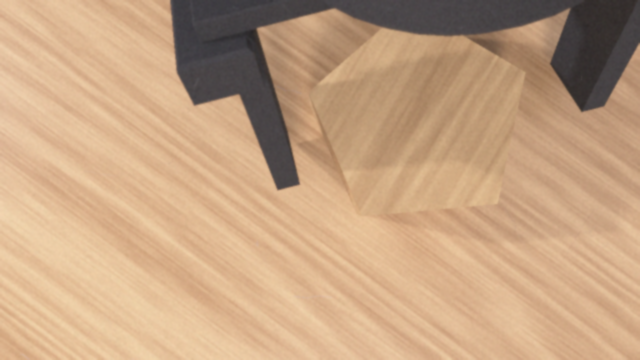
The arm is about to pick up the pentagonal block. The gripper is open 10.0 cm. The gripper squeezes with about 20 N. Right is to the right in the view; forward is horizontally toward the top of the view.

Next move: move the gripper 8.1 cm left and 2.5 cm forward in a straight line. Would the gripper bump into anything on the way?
Yes.
